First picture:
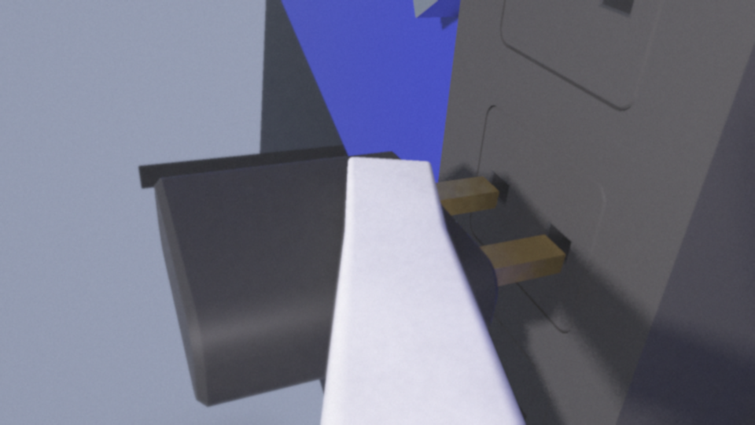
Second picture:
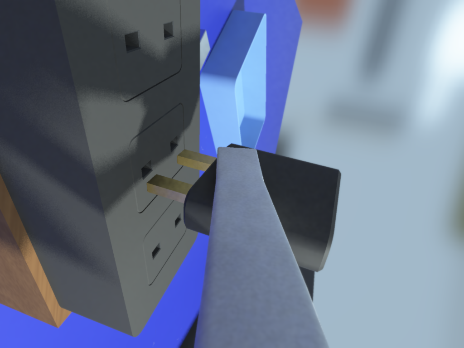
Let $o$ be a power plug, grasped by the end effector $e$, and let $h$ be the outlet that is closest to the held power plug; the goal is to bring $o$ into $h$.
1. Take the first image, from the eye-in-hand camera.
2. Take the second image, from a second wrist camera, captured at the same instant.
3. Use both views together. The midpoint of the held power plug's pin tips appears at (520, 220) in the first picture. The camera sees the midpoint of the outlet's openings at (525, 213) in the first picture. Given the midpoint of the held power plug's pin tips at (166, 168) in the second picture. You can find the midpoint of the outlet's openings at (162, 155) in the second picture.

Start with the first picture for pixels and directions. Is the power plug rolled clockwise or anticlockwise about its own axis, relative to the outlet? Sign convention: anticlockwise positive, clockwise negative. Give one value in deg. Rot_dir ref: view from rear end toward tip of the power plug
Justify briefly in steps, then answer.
Across its tip, its midline runs from (518, 228) to (522, 211)
Matched to the outlet, that would run from (518, 229) to (522, 211)
So it's rolled about 2° clockwise
=> -2

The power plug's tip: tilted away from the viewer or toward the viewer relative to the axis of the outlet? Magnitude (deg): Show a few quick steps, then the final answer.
If it were straight, the power plug would be seen about 58° from end-on
It's seen about 56° from end-on
Its rear end leans 58 - 56 = 2° toward the viewer, so its tip points away from the viewer
=> Away, 2°

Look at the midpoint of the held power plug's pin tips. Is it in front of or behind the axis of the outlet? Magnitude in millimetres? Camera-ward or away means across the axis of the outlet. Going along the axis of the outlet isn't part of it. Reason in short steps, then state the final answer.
The first picture: tip at (520, 220), outlet at (525, 213)
The second picture: tip at (166, 168), outlet at (162, 155)
Let g be the gap along the axis, d the offset away from the first picture's camera, and s the offset downward in the first picture
s ≈ 1.2 mm
In the first picture it looks 1.1 mm out along the axis: 0.85 g + 0.53 d = 1.1
In the second picture it looks 4.5 mm across the axis (down is positive): -0.94 d - 0.33 s = 4.5
Solving: g = 4.5 mm, d = -5.2 mm
=> In front, 5.2 mm
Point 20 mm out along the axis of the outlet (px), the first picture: (436, 227)
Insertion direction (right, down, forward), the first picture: [0.93, -0.13, 0.33]
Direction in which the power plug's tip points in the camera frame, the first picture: [0.92, -0.14, 0.36]
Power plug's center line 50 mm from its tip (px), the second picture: (290, 203)
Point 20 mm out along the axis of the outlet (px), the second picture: (207, 166)
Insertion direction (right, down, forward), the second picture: [-0.95, -0.23, 0.23]
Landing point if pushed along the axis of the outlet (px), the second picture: (156, 165)
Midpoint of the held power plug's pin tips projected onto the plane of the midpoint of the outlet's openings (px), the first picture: (540, 217)
